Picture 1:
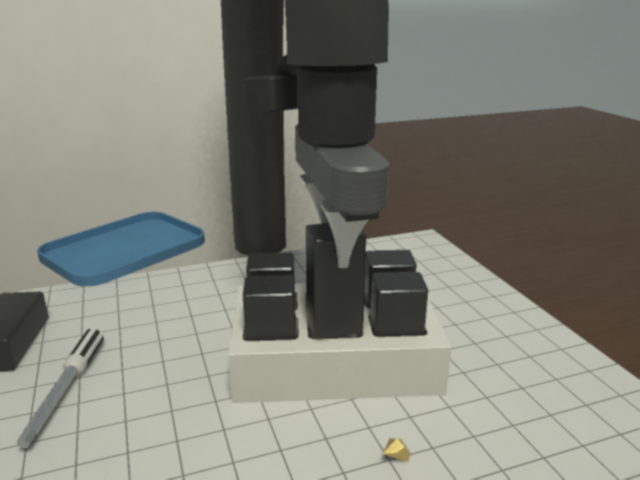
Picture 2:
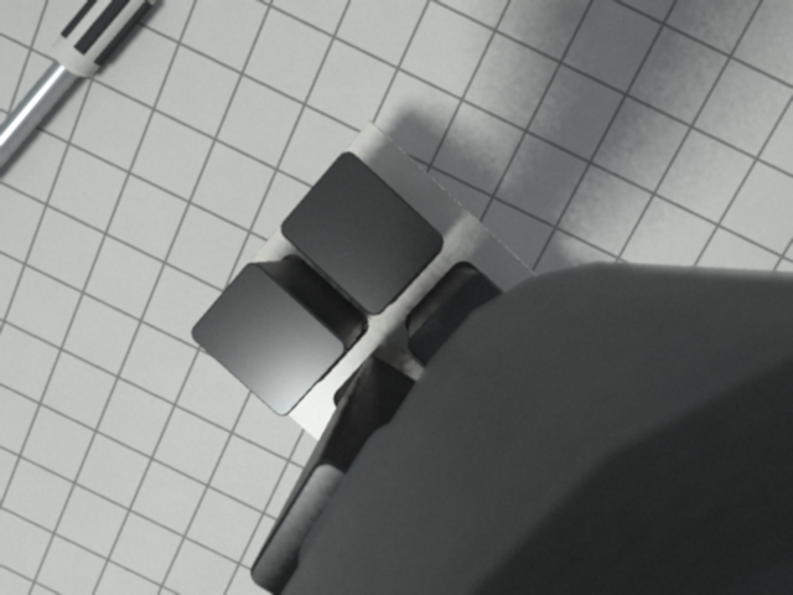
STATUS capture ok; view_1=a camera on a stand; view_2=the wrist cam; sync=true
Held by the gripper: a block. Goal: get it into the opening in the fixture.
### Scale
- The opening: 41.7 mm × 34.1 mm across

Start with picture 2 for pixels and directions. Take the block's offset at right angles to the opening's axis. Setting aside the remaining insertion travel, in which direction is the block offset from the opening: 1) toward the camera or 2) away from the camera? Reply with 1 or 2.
2
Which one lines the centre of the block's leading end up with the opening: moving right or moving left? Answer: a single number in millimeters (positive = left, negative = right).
-1.5
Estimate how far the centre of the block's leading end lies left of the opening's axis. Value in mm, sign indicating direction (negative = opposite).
+1.5
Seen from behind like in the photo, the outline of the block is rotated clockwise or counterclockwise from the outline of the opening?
counterclockwise
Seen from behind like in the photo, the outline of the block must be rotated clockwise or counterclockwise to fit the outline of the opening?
clockwise
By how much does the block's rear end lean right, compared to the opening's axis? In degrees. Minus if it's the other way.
0
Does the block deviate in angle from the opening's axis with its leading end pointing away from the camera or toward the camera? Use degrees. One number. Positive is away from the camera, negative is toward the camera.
0
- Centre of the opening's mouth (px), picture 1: (334, 326)
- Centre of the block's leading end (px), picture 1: (334, 325)
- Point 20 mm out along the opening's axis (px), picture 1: (334, 303)
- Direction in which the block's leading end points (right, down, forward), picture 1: [0.00, 0.91, 0.40]
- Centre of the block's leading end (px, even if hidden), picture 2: (392, 411)
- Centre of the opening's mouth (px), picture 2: (397, 405)
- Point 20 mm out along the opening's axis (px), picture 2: (394, 427)
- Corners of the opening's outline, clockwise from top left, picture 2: (387, 335), (469, 410), (407, 472), (327, 400)
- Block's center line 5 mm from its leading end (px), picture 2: (391, 416)
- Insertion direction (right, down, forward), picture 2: [0.05, -0.11, 0.99]
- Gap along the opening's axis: 1.8 mm
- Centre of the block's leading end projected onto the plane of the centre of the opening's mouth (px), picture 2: (393, 409)
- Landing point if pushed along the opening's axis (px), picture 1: (334, 328)
